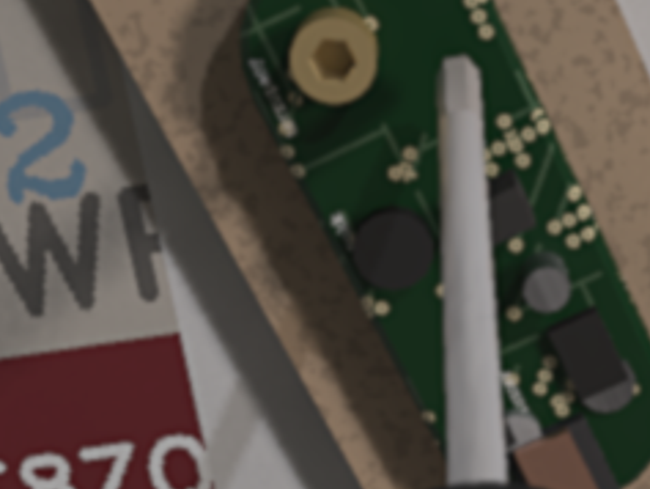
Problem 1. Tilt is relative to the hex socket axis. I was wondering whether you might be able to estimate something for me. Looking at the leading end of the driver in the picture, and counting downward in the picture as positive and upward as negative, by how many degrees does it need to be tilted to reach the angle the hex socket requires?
+16°

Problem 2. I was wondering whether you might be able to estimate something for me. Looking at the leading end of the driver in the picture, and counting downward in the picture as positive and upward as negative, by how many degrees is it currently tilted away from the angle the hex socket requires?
-16°

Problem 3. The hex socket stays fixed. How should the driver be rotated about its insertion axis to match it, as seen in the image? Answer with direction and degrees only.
clockwise 14 degrees

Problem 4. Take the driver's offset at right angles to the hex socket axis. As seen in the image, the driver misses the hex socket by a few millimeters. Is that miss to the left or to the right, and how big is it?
To the right, 10.9 mm

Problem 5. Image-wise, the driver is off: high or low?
Low
